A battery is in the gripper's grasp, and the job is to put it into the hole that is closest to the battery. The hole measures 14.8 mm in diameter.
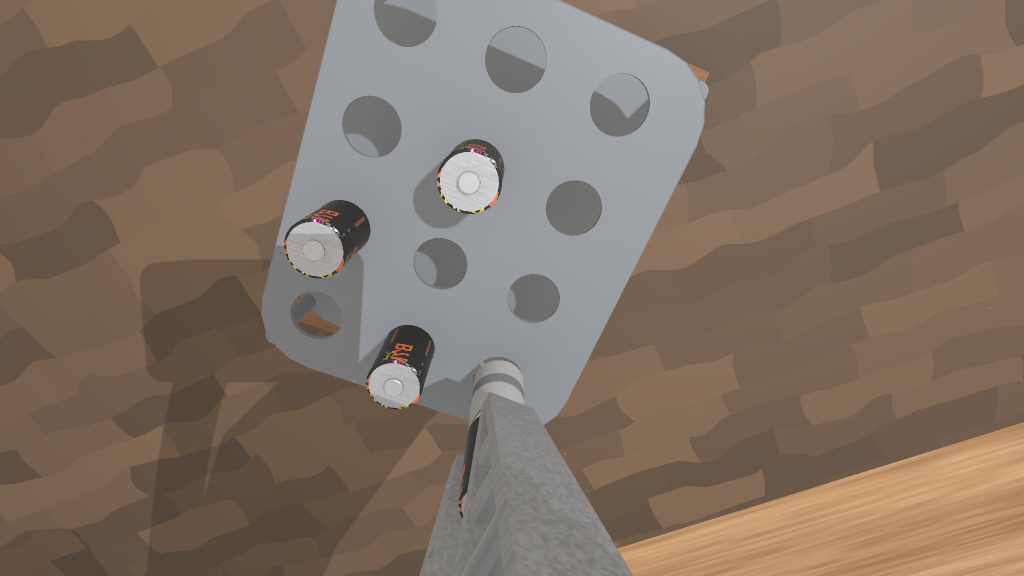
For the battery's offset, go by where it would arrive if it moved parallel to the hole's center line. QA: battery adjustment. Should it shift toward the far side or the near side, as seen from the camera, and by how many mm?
Far side, 0.9 mm
